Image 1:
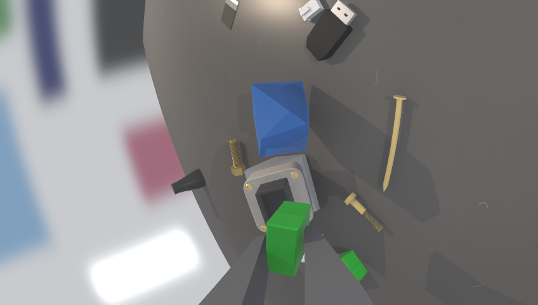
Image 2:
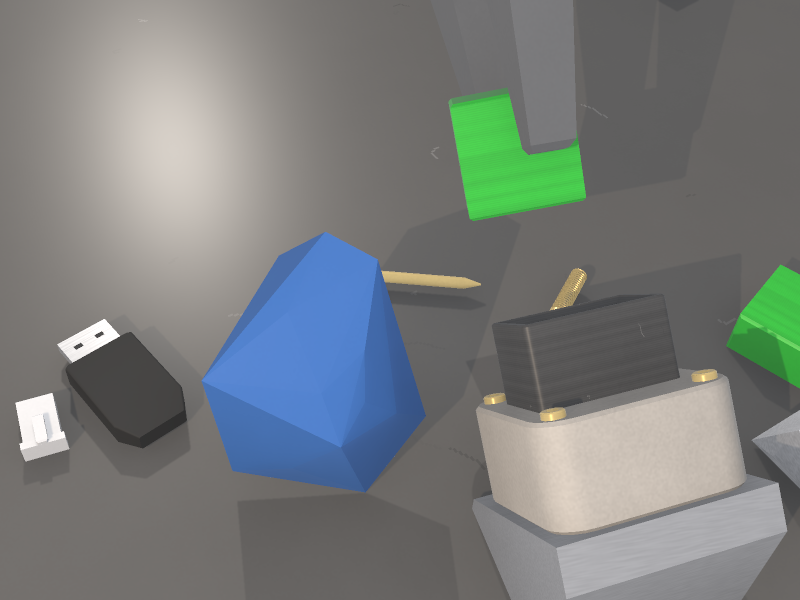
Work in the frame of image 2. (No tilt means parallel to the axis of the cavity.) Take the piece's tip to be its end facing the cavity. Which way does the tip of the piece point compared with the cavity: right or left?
Left
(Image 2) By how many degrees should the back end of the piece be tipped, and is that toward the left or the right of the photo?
2°, toward the left.
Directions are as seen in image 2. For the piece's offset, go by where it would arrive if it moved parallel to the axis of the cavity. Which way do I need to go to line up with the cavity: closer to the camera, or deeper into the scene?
Closer to the camera.
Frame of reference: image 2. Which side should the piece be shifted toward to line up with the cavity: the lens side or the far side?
the lens side
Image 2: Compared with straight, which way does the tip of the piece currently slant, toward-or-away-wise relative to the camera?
Away from the camera
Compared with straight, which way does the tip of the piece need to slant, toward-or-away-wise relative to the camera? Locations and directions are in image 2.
Toward the camera
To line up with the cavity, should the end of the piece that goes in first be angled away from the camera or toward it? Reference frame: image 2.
toward
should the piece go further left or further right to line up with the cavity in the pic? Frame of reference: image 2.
further right
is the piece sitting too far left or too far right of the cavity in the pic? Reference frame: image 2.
too far left
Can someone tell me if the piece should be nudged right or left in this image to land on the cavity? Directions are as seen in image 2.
It should be nudged right.
